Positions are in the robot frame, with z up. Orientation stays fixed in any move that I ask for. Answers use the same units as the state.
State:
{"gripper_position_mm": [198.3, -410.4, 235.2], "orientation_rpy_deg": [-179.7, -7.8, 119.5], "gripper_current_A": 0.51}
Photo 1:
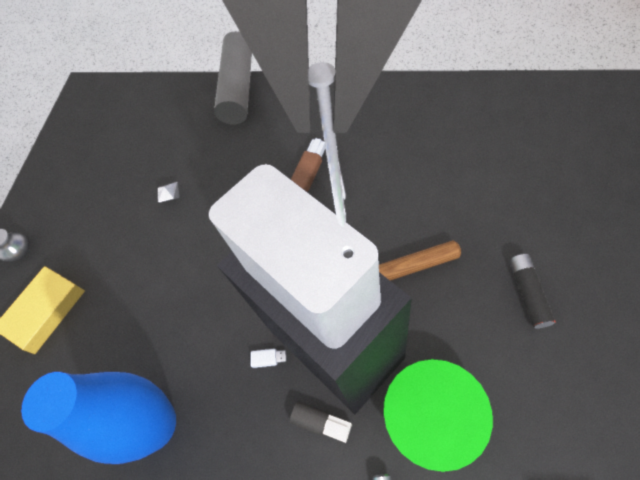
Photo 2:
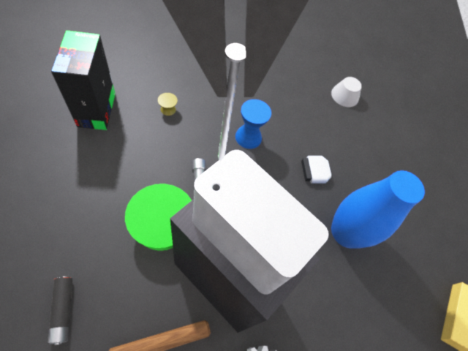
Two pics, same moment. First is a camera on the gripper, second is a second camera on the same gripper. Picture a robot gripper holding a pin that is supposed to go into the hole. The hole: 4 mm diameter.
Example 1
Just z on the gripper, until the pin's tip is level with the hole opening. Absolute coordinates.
[198.3, -410.4, 212.8]

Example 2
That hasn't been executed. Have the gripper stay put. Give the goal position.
[198.3, -410.4, 235.2]

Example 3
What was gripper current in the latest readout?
0.51 A
